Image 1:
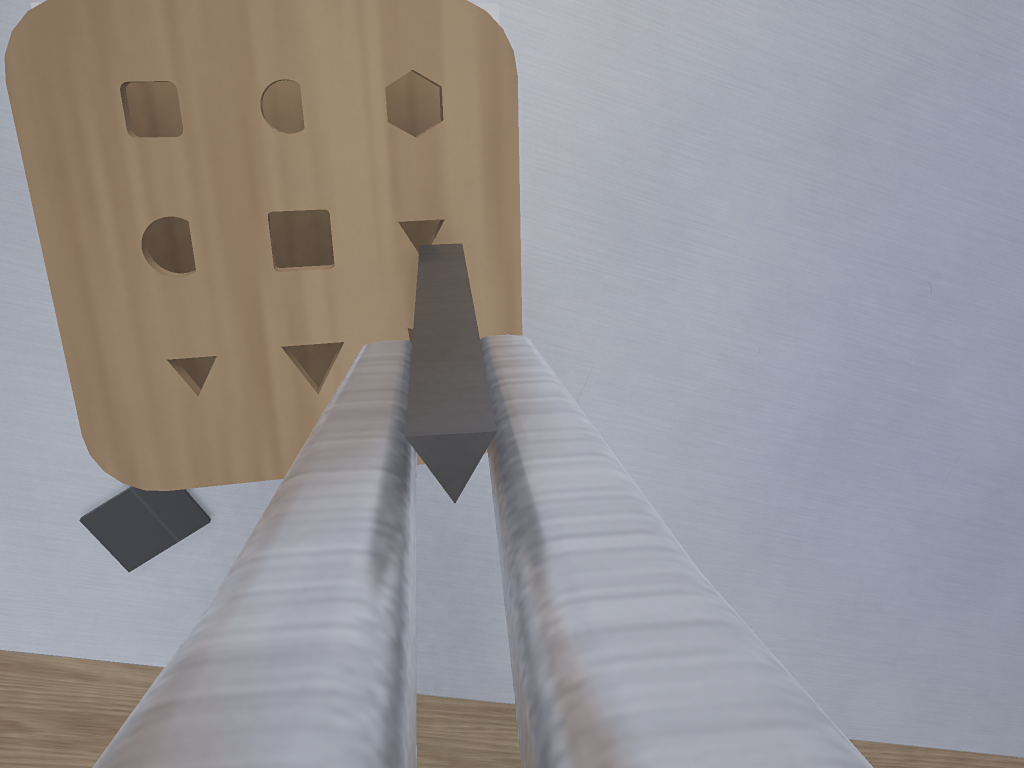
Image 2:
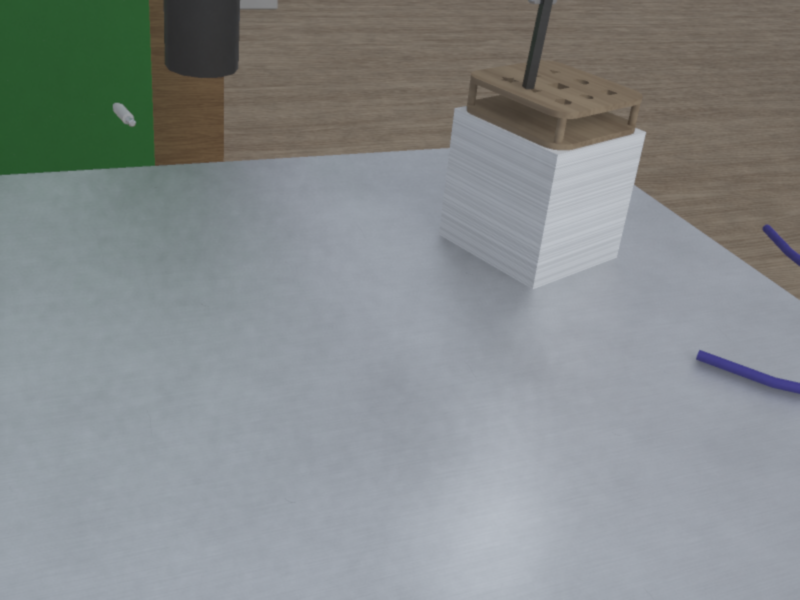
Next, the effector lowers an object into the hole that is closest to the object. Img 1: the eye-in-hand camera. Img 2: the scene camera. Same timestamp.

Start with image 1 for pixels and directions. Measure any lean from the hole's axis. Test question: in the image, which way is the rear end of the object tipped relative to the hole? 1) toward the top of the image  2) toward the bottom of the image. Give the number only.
2
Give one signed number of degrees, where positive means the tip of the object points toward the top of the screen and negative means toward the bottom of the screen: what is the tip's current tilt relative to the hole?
2.0
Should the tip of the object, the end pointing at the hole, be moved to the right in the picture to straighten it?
No
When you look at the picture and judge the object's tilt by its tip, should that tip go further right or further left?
The tip should go further left.
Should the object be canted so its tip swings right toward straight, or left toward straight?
Left
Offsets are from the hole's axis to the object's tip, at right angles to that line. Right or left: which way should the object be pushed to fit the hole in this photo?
It should be pushed to the left.
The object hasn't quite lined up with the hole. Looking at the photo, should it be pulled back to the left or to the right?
It should be pulled back to the left.
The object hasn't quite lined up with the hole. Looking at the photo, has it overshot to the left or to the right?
It has overshot to the right.
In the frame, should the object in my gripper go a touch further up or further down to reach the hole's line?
up
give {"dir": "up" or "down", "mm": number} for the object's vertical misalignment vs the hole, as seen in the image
{"dir": "down", "mm": 3.9}
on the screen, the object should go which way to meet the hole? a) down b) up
b
